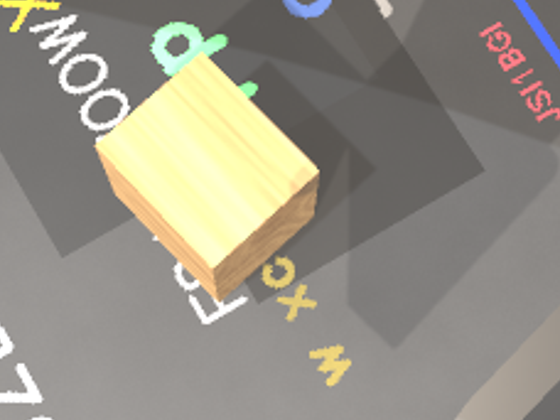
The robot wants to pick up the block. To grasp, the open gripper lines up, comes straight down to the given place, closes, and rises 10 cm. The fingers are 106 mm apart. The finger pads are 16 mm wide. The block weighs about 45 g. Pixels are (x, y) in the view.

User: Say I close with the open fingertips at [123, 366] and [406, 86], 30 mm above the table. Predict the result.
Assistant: It's held firmly, and lifts cleanly.
